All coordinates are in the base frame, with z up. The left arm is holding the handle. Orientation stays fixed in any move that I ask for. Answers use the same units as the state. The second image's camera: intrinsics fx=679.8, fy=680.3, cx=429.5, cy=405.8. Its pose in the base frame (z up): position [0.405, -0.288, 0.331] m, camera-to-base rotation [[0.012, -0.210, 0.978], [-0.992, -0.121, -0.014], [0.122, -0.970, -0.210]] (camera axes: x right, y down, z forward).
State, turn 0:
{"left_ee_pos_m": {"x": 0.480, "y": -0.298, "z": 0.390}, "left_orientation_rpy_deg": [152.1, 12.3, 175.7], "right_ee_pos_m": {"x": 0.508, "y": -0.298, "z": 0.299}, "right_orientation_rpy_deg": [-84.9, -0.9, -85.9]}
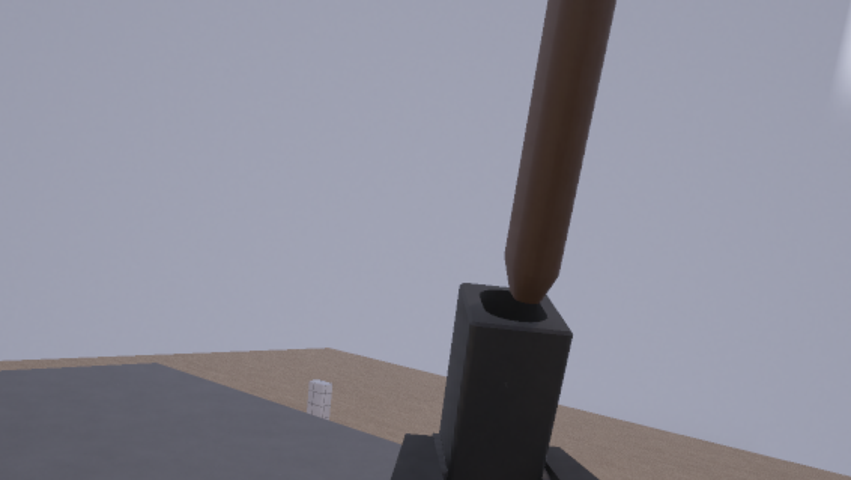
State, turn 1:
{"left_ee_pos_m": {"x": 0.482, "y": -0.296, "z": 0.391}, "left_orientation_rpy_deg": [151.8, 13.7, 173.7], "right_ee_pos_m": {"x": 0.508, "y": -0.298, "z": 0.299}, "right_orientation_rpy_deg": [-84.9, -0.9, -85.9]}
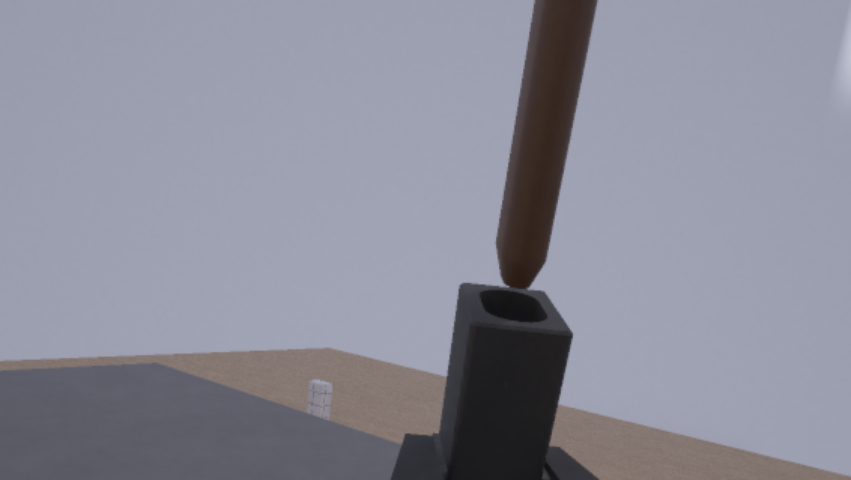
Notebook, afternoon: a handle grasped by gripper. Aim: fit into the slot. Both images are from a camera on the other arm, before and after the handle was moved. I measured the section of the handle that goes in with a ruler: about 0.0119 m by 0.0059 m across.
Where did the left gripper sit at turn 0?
{"x": 0.480, "y": -0.298, "z": 0.390}

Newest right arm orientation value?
[-84.9, -0.9, -85.9]

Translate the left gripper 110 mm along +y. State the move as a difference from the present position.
{"x": 0.000, "y": 0.110, "z": 0.000}
